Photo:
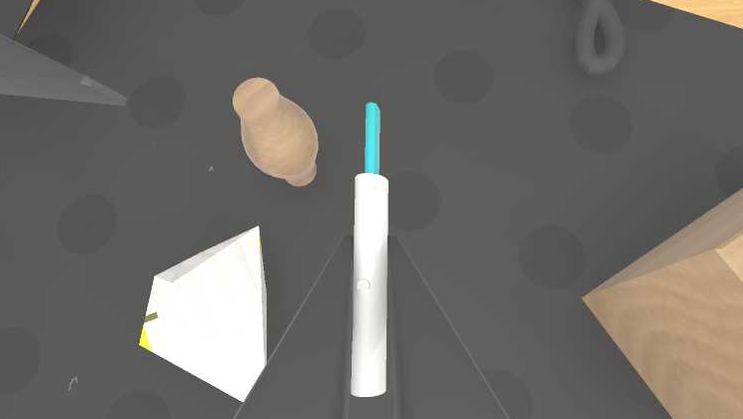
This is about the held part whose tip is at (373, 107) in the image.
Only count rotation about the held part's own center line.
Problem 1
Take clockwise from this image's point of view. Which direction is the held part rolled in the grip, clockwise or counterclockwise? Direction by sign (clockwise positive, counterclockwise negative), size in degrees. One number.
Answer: -14
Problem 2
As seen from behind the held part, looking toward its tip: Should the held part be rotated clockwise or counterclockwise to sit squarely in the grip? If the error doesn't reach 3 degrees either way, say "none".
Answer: Clockwise
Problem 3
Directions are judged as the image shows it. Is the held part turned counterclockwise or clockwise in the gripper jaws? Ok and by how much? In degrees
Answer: Counterclockwise, 14 degrees
